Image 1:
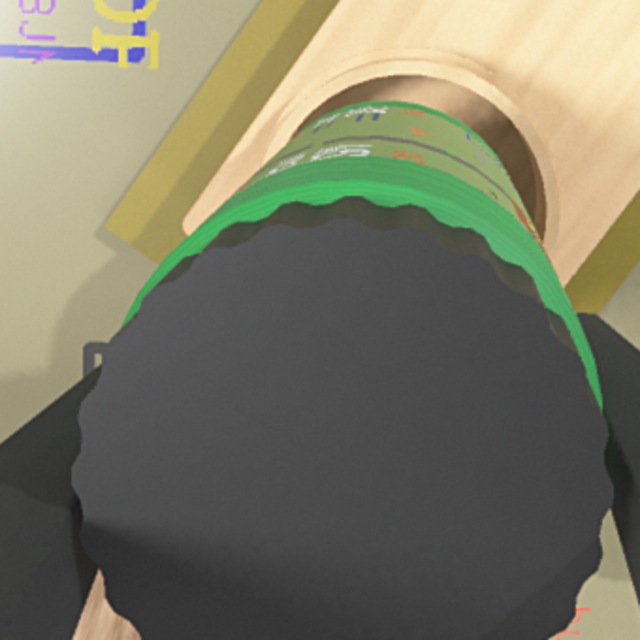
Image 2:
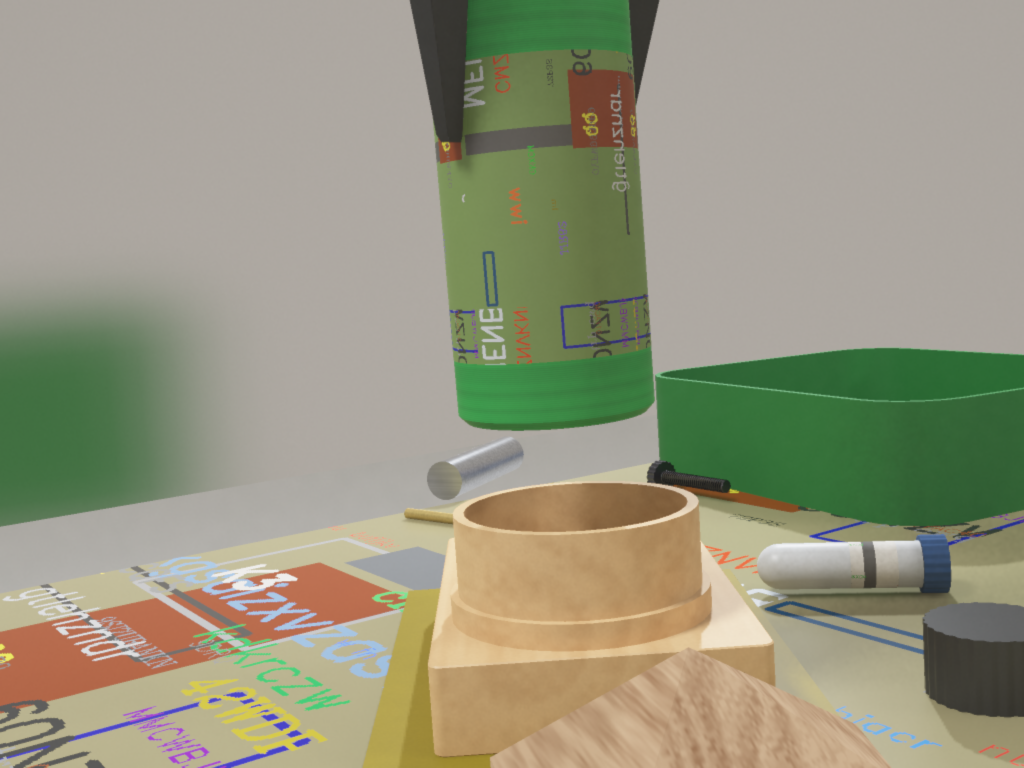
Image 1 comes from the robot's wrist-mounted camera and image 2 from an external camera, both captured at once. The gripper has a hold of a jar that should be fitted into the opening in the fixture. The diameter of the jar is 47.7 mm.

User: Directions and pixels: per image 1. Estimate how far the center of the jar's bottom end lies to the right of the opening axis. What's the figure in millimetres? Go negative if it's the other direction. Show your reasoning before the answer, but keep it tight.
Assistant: Leading end at (387, 232), opening at (406, 213)
Gap along the axis ≈ 22.9 mm
Pushed straight in, it lands at (389, 211)
Its miss has a component of 17.7 px to the left
Scale that way ≈ 5.06 px/mm
Offset = 17.7 / 5.06 = 3.5 mm
Answer: -3.5
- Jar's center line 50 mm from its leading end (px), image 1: (374, 299)
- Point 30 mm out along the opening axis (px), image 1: (406, 243)
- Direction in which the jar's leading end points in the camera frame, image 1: [0.04, -0.13, 0.99]
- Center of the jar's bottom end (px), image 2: (556, 415)
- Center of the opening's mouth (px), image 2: (574, 505)
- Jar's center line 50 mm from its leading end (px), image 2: (541, 207)
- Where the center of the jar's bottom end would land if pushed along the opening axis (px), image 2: (562, 507)
